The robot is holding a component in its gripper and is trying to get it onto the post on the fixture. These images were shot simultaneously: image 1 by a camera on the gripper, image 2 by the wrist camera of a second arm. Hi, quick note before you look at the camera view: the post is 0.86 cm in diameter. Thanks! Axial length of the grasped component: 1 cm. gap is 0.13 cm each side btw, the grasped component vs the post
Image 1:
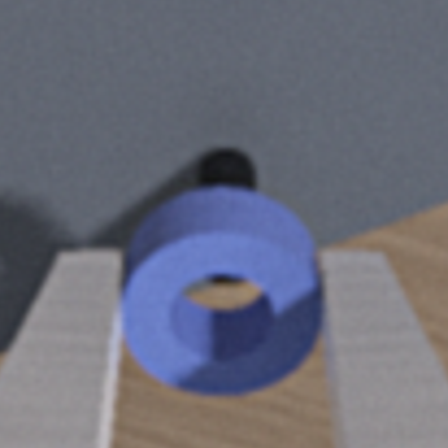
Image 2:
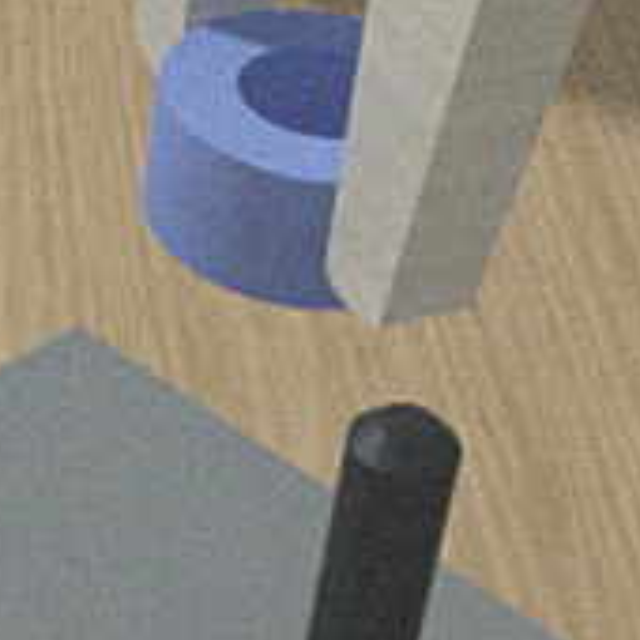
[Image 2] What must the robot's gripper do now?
Shift the component 10.2 mm to the right and 8.3 mm further from the camera. Then guide it straight on.
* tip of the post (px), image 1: (227, 266)
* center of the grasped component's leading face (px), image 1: (221, 268)
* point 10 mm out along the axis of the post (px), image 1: (228, 308)
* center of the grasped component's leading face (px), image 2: (299, 218)
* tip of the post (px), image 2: (409, 423)
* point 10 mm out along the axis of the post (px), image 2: (432, 314)
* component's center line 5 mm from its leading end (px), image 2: (310, 156)
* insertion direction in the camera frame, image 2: [-0.08, 0.83, 0.56]
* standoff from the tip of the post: 21.4 mm
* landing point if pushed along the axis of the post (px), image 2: (255, 464)
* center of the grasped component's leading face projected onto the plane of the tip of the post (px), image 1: (221, 178)
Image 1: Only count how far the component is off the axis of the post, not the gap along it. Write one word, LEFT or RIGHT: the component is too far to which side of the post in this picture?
LEFT
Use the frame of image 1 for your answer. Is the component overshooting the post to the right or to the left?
left
